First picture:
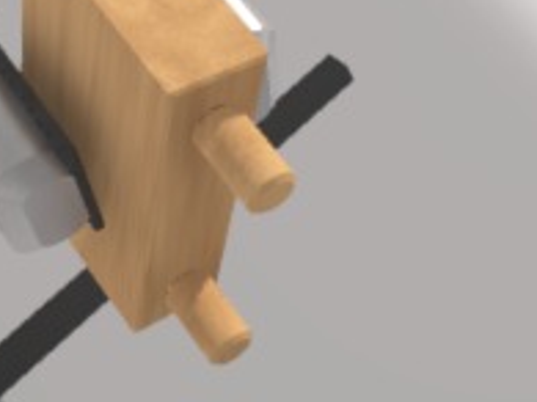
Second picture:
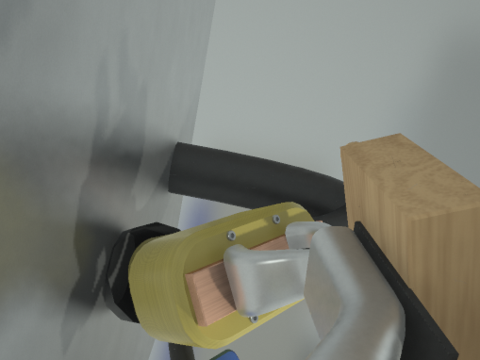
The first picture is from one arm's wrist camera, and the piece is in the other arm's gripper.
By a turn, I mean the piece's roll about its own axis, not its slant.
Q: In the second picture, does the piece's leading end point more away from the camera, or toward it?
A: Away

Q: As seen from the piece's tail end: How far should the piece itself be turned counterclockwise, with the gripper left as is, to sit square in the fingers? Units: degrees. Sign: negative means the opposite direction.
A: -14
